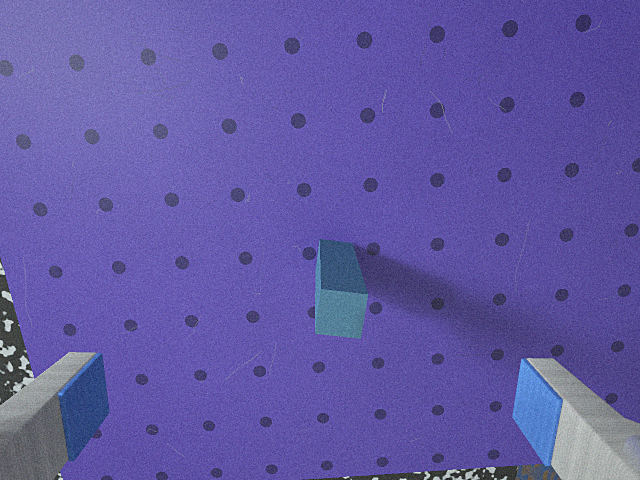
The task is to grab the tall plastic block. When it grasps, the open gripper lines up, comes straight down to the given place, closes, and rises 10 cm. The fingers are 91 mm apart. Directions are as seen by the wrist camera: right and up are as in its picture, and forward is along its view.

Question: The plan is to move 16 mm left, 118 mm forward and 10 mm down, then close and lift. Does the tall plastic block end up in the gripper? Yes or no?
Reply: No
